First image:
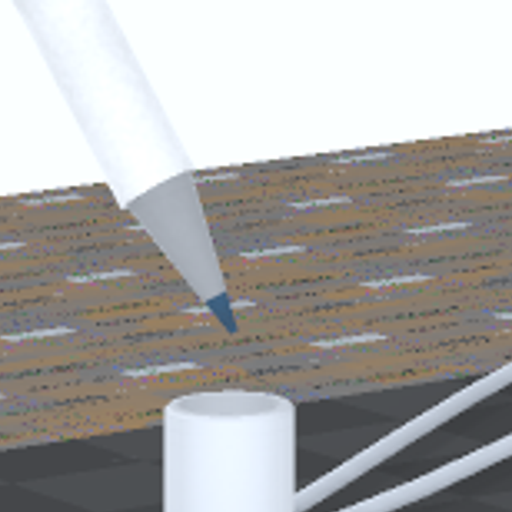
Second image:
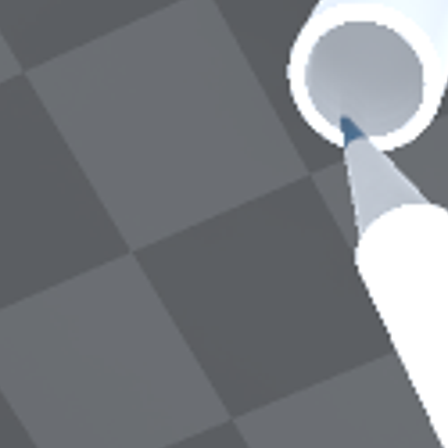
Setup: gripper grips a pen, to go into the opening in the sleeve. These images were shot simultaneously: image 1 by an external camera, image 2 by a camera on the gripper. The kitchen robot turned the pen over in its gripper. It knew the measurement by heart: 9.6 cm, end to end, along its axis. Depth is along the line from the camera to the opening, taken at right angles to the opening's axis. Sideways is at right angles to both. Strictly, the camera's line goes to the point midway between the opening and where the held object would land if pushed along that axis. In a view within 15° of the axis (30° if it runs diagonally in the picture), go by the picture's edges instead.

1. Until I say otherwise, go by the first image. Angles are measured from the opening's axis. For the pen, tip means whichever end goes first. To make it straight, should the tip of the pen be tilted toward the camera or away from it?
The tip should be tilted 17° away from the camera.
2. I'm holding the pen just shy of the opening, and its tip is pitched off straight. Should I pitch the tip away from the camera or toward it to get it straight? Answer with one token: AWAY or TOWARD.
AWAY
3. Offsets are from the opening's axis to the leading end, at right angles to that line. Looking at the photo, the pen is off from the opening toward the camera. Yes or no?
No
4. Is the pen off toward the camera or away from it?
away
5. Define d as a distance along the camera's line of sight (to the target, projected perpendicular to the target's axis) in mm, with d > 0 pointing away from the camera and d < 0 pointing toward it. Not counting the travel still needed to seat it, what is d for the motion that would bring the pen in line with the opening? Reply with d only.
-1
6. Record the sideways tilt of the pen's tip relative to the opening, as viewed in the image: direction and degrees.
Right, 27°
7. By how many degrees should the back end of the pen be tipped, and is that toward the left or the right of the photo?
27°, toward the right.
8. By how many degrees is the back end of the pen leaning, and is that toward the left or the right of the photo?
27°, toward the left.
